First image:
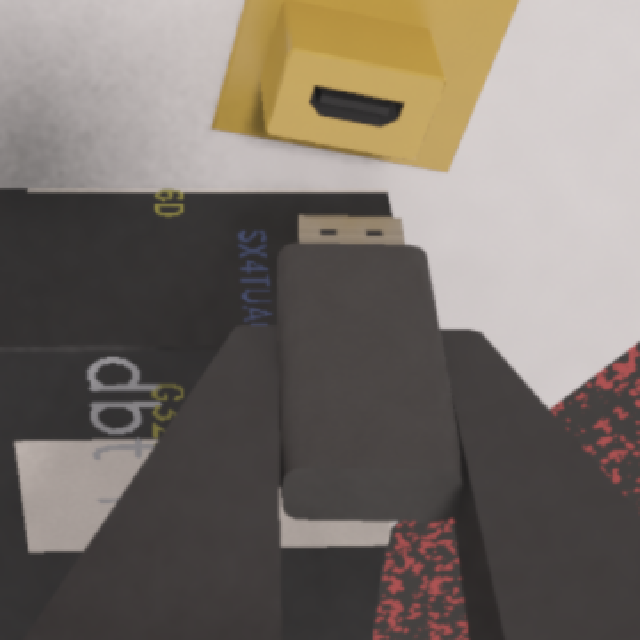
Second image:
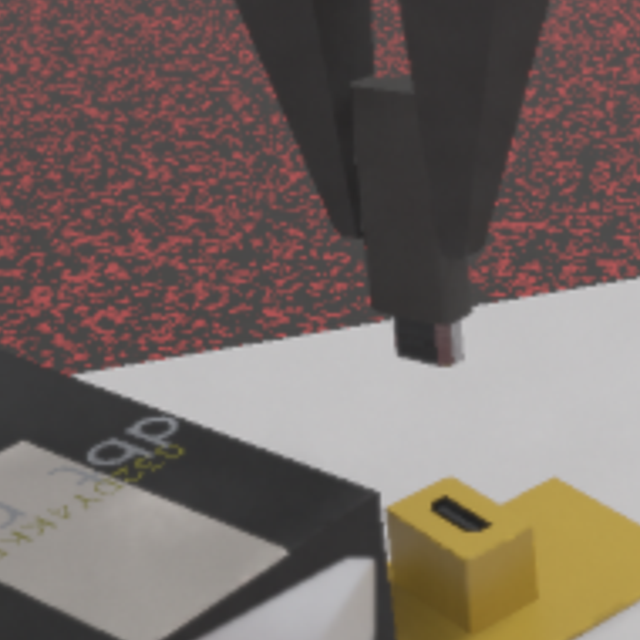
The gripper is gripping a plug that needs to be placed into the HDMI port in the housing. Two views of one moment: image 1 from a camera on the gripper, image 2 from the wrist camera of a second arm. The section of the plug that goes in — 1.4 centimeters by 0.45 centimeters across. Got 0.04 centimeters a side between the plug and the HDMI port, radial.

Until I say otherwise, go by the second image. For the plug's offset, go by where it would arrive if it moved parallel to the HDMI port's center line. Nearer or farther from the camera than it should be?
farther
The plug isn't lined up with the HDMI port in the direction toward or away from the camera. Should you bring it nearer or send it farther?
Nearer
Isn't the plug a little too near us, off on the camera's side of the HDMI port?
No
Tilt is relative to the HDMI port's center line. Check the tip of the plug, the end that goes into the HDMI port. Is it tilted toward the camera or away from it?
Toward the camera
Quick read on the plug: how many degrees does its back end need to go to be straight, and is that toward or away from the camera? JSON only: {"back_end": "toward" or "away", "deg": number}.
{"back_end": "toward", "deg": 5}
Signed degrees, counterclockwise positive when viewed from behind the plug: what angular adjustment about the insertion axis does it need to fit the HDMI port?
-13
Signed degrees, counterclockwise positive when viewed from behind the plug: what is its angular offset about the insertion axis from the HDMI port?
+13
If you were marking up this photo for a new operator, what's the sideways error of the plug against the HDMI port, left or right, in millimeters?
Left, 2.9 mm
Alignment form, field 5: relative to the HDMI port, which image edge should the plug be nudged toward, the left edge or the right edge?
Right edge
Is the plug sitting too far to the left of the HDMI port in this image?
Yes
